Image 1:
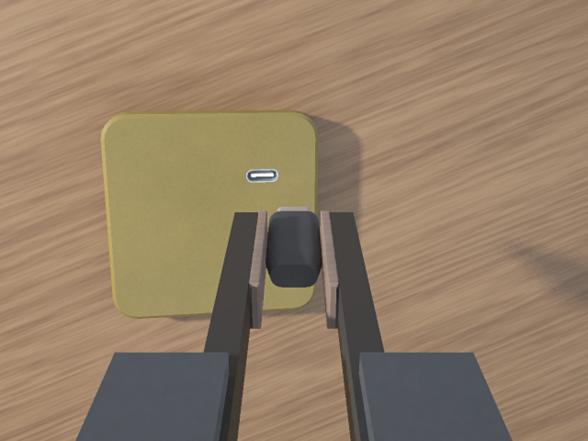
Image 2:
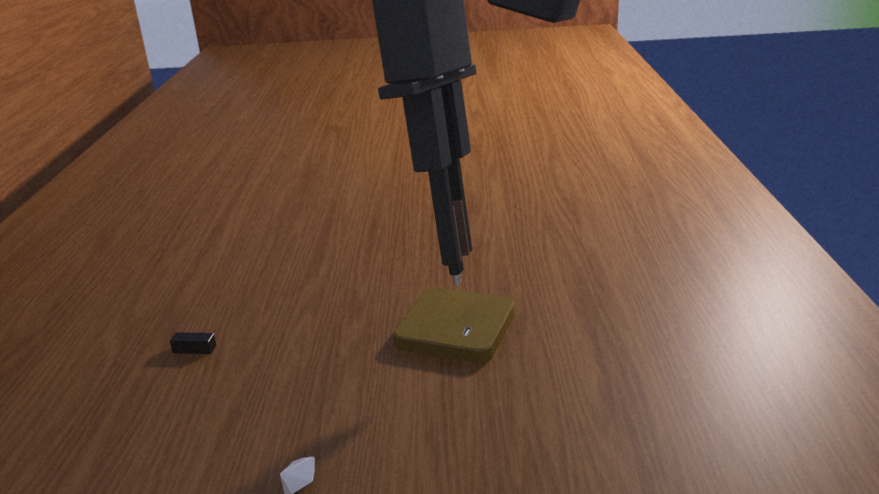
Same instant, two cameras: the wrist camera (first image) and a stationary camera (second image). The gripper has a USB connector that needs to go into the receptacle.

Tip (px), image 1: (294, 211)
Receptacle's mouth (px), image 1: (262, 175)
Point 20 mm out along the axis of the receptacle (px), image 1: (270, 189)
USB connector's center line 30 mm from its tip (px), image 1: (294, 268)
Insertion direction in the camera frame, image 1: [-0.15, -0.26, 0.95]
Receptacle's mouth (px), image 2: (467, 331)
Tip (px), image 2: (458, 283)
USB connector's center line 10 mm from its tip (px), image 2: (456, 267)
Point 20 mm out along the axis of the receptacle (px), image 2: (465, 302)
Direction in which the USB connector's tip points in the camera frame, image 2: [0.14, 0.95, 0.27]
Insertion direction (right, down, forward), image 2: [0.06, 0.89, 0.45]
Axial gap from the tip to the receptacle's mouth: 35.0 mm
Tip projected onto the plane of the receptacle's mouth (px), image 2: (461, 334)
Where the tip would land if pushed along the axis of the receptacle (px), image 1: (276, 182)

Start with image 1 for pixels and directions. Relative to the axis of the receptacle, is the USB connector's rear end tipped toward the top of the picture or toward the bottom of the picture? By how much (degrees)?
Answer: Down, 9°

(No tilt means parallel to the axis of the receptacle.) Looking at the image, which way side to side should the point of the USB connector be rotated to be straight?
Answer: Left

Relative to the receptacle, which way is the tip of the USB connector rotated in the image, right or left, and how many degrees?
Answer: Right, 9 degrees

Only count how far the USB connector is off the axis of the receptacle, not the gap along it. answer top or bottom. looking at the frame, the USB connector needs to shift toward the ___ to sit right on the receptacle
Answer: top

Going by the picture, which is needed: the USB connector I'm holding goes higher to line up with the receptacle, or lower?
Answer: higher

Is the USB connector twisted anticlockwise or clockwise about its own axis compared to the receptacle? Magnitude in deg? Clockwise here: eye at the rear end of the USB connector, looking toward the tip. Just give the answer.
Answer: Anticlockwise, 1°
